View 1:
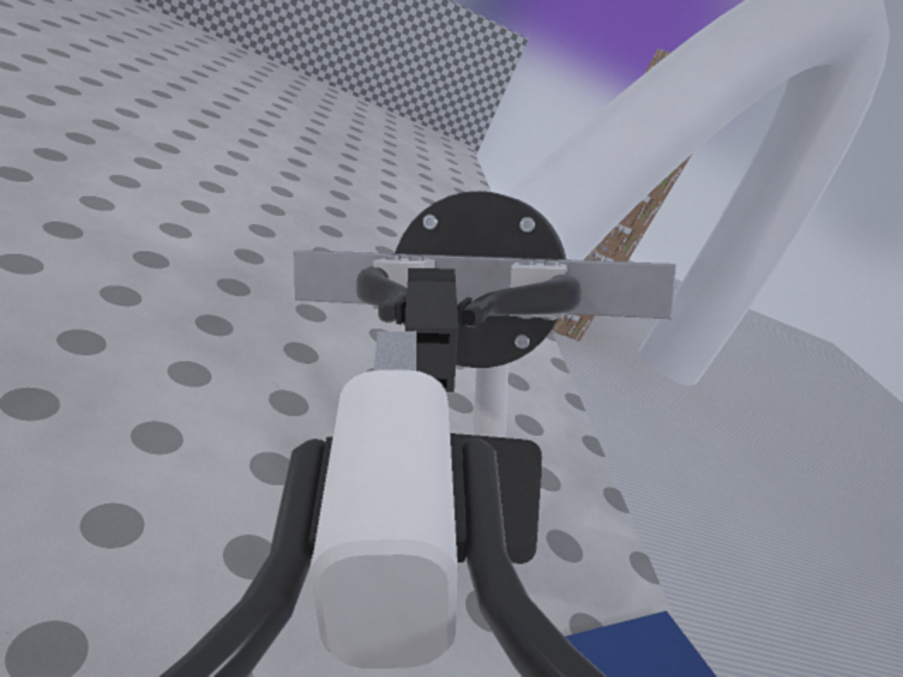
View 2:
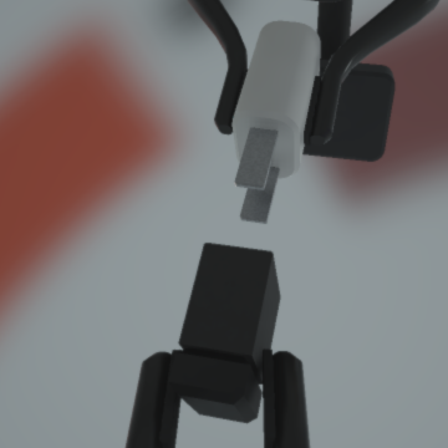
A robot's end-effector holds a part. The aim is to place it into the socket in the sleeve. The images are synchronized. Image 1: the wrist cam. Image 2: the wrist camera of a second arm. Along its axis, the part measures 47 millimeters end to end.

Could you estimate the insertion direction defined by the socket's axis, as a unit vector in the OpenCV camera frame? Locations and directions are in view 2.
[-0.19, 0.91, -0.38]
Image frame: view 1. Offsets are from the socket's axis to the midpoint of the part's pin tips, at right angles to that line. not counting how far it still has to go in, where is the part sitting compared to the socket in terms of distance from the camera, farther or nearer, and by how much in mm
nearer, 18.9 mm
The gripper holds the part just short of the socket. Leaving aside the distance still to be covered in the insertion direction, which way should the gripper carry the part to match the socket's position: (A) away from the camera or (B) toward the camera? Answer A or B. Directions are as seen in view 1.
A
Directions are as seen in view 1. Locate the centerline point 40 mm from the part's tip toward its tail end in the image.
(388, 562)
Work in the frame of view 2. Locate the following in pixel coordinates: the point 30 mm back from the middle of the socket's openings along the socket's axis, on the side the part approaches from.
(277, 128)
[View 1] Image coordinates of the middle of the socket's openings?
(430, 361)
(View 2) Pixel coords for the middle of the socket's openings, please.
(245, 270)
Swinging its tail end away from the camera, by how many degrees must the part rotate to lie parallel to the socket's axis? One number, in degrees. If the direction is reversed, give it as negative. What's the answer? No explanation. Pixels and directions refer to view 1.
5
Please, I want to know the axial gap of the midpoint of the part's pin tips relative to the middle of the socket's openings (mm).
23.4 mm
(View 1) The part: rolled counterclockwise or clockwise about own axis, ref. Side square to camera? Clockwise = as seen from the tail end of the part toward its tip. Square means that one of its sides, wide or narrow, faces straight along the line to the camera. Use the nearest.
Counterclockwise
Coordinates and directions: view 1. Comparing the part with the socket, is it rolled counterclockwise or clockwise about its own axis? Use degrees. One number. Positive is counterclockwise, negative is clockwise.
1
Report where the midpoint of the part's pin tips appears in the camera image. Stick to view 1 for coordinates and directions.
(398, 365)
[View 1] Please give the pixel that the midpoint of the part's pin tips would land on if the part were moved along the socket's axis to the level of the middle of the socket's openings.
(402, 288)
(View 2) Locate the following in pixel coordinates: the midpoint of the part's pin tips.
(251, 205)
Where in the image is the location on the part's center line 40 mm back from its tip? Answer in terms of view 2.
(285, 75)
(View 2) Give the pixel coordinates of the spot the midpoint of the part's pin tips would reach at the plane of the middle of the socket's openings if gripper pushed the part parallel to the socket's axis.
(228, 304)
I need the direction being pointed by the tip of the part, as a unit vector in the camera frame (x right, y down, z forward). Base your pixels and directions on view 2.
[-0.21, 0.86, -0.46]
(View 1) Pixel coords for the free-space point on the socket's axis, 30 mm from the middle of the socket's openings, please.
(431, 469)
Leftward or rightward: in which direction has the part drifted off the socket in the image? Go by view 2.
Leftward
